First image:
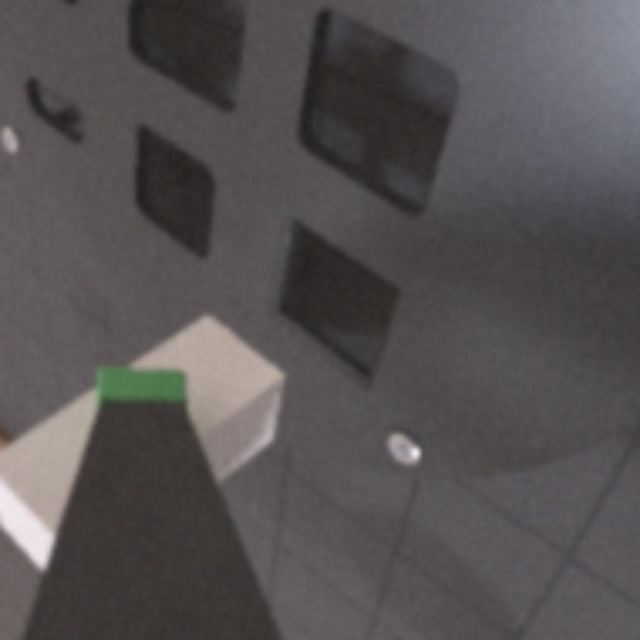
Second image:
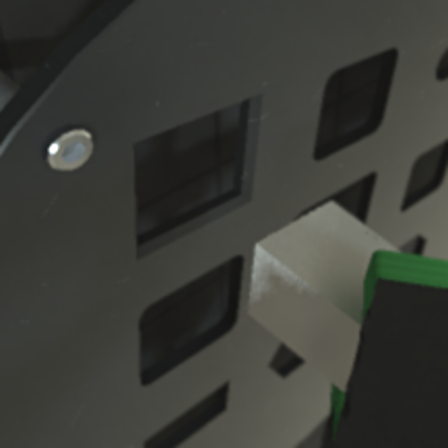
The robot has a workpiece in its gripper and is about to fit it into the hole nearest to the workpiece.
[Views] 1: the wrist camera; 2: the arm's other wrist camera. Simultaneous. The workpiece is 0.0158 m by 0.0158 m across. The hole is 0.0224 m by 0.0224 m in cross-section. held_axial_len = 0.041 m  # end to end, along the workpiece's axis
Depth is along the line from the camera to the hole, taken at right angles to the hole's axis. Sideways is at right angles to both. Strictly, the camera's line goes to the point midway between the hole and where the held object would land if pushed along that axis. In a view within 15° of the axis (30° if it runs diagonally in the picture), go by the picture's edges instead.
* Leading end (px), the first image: (241, 377)
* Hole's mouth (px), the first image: (327, 304)
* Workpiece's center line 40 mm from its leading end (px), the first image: (33, 528)
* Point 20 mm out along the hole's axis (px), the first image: (244, 361)
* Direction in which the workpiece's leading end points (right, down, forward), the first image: [0.69, -0.49, 0.54]
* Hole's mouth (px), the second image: (200, 176)
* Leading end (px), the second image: (288, 255)
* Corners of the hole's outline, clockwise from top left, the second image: (141, 147), (256, 101), (246, 198), (143, 251)
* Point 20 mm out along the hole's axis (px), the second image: (285, 240)
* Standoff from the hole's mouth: 22.7 mm
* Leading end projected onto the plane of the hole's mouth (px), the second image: (190, 180)
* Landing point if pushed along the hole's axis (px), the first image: (336, 310)
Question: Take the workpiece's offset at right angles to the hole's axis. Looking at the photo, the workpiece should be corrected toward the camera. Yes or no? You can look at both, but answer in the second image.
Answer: No
